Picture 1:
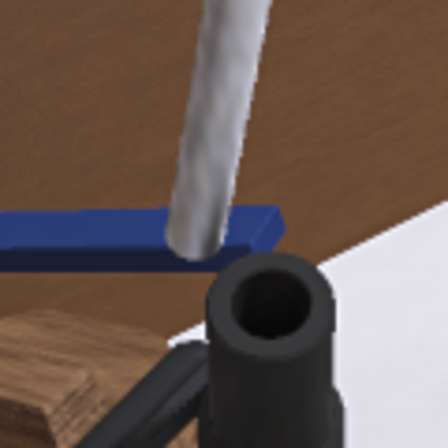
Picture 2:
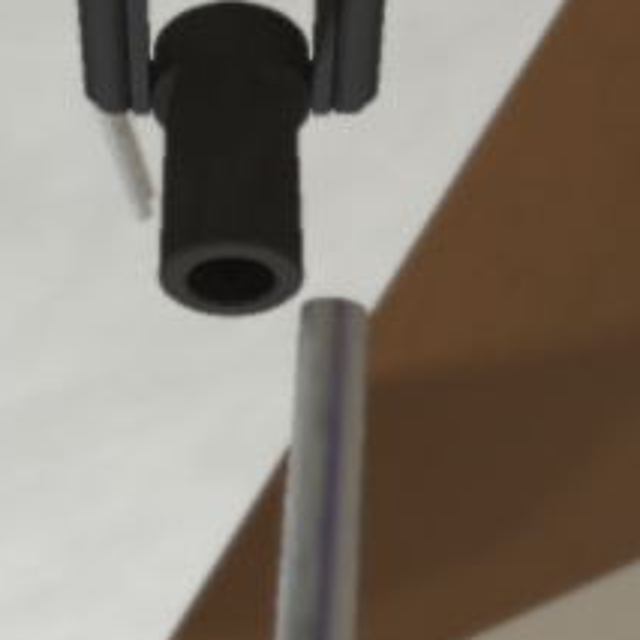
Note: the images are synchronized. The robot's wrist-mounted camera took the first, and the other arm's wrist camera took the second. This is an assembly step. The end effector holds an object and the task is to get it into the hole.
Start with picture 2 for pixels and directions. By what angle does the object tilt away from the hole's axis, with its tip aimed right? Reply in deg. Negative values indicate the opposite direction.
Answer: 5.8
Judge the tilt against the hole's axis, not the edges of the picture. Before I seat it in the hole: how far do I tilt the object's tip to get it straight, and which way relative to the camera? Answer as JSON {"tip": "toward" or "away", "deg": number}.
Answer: {"tip": "away", "deg": 6.0}
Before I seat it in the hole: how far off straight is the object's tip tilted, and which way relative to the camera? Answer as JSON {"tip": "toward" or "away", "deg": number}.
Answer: {"tip": "toward", "deg": 6.0}
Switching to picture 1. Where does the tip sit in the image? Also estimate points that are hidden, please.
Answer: [194, 235]
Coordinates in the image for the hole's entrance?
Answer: [270, 302]
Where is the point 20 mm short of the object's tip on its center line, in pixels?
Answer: [219, 101]
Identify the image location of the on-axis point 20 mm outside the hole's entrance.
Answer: [269, 171]
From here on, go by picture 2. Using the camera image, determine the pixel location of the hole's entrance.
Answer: [231, 282]
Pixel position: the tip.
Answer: [334, 311]
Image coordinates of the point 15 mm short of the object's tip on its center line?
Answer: [324, 482]
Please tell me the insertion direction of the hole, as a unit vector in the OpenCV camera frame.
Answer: [0.00, -0.76, 0.65]
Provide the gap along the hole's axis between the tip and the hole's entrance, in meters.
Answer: 0.004
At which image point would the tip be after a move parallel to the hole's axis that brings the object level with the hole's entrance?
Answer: [331, 269]
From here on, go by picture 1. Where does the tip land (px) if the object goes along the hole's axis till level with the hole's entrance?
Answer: [196, 262]
